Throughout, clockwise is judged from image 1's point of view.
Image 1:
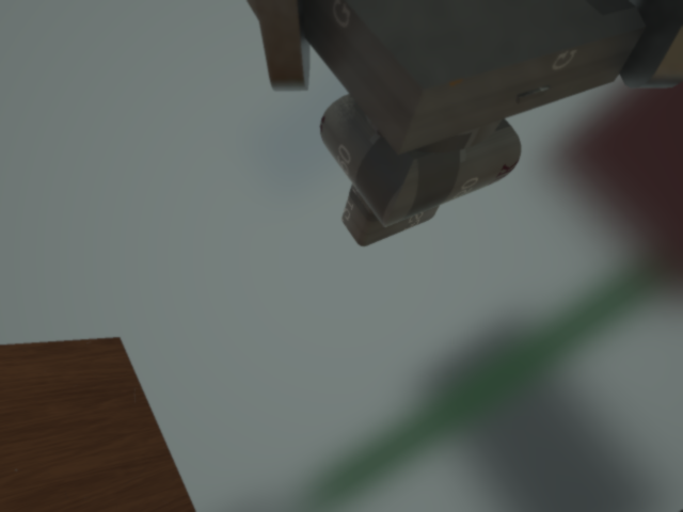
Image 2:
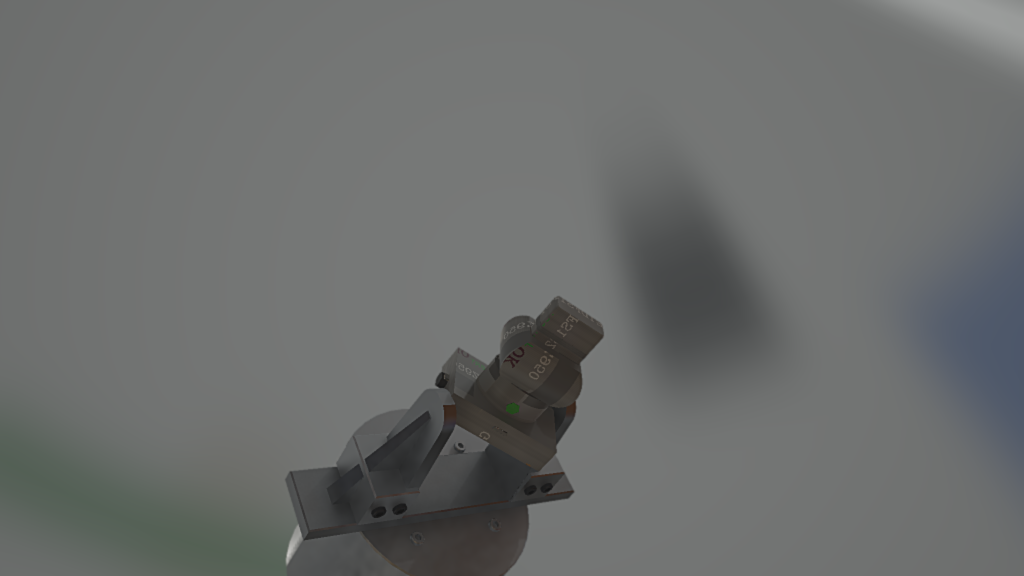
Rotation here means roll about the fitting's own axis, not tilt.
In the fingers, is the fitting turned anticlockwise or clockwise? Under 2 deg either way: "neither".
Anticlockwise
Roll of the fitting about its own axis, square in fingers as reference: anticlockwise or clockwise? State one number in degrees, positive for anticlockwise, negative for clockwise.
32
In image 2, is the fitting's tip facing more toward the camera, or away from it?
Toward
